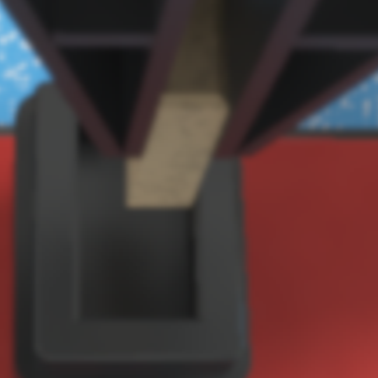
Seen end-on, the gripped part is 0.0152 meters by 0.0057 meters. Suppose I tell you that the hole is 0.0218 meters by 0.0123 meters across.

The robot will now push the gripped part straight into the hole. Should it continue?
Yes. It's lined up and straight, so push it straight in.
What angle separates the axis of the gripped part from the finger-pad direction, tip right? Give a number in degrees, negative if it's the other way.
0
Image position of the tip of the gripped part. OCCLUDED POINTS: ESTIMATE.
(156, 131)
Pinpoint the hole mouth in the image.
(136, 215)
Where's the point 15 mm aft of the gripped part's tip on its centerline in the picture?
(175, 62)
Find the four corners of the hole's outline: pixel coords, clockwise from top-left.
(76, 118), (191, 119), (199, 316), (79, 316)
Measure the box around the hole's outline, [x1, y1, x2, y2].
[76, 118, 199, 316]
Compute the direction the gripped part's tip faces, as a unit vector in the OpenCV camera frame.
[-0.05, 0.27, 0.96]
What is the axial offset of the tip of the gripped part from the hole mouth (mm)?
18 mm
